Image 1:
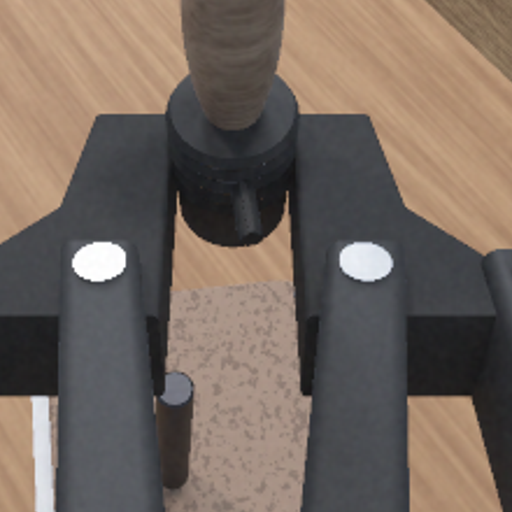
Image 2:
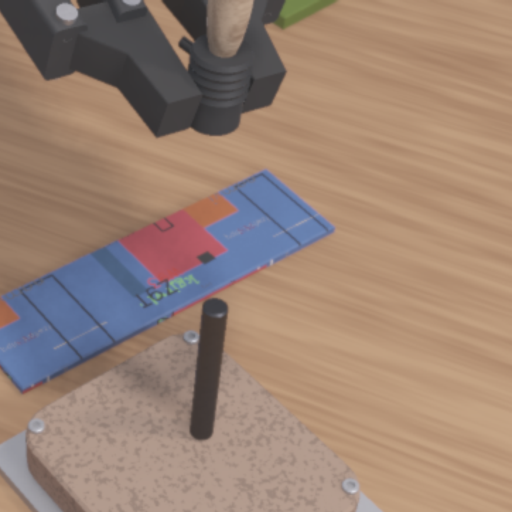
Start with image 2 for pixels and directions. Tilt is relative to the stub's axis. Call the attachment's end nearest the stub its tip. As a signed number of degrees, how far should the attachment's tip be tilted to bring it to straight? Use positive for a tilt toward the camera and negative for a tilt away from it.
-2°

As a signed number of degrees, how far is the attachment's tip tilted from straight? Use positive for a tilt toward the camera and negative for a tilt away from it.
+2°

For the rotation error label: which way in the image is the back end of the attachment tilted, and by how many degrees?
Right, 3°

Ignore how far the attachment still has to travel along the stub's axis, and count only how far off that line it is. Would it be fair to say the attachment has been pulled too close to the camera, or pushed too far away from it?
pulled

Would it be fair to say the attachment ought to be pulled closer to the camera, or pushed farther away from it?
pushed

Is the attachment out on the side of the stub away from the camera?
No

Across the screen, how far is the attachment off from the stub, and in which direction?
5 mm to the left
